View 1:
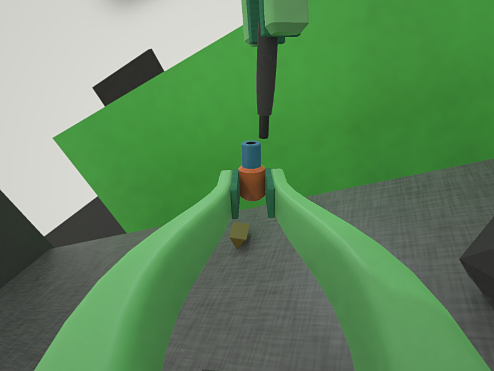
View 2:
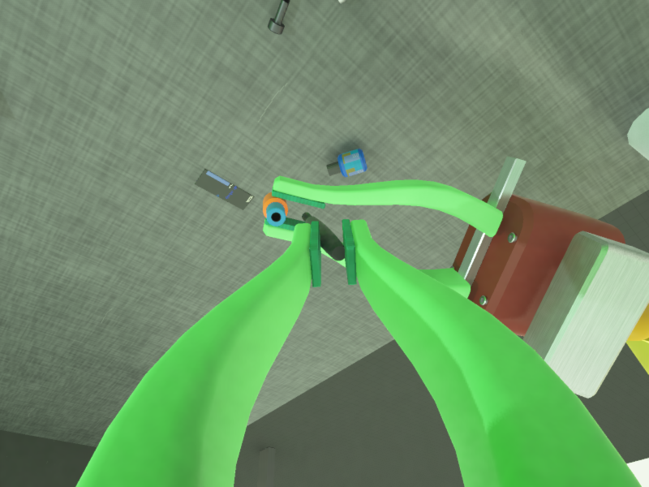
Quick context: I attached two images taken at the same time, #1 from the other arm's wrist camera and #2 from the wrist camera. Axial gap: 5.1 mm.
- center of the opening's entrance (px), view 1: (251, 142)
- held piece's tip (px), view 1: (263, 137)
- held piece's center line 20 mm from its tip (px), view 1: (265, 80)
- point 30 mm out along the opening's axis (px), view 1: (248, 64)
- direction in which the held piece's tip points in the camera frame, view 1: [-0.02, 0.85, 0.52]
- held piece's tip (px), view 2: (306, 216)
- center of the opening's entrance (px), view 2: (276, 217)
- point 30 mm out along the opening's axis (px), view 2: (278, 241)
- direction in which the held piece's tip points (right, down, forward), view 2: [-0.30, -0.34, 0.89]
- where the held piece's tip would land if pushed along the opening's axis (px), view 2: (304, 212)
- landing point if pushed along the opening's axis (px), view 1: (263, 150)
